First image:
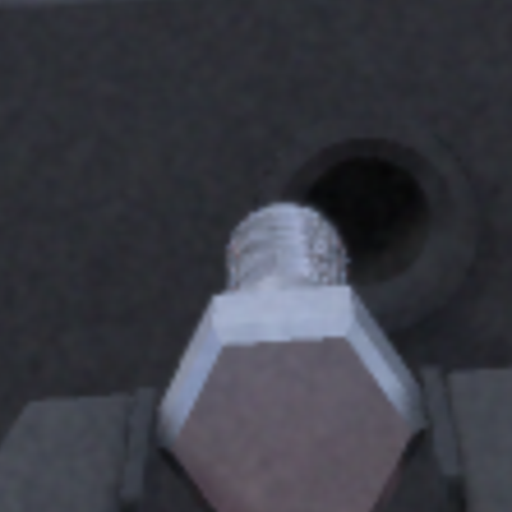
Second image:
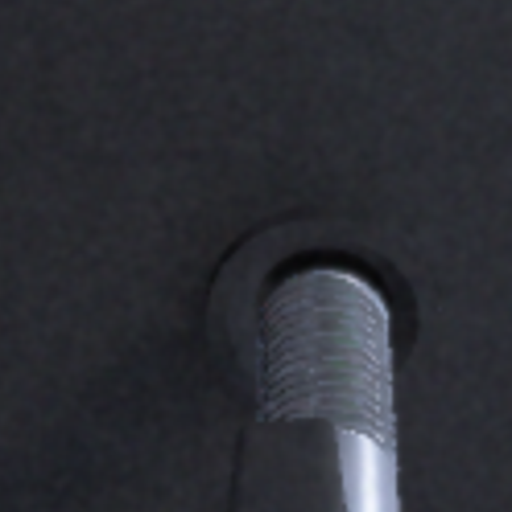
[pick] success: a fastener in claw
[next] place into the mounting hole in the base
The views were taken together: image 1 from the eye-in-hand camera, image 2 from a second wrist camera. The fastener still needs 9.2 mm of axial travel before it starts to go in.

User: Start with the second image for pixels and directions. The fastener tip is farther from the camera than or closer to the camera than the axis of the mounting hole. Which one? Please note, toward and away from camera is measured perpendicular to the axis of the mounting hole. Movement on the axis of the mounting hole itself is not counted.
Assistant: closer
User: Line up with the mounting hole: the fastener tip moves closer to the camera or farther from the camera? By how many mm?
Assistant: farther, 5.6 mm
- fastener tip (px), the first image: (286, 262)
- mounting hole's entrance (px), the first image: (366, 228)
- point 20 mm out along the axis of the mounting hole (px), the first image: (379, 311)
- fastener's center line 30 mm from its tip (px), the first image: (290, 412)
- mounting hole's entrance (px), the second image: (323, 322)
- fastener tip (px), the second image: (323, 323)
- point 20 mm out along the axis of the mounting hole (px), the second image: (326, 504)
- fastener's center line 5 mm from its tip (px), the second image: (324, 369)
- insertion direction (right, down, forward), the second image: [-0.02, -0.68, 0.74]
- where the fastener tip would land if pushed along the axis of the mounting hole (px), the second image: (322, 246)
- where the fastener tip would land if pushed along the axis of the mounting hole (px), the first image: (285, 226)
